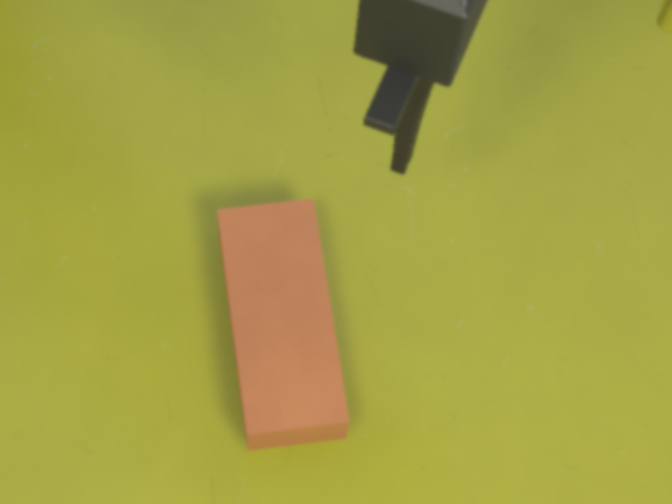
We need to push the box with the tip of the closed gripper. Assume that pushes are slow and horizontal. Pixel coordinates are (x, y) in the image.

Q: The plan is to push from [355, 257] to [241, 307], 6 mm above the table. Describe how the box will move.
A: It slides, and turns counterclockwise by about 35° (seen from above).
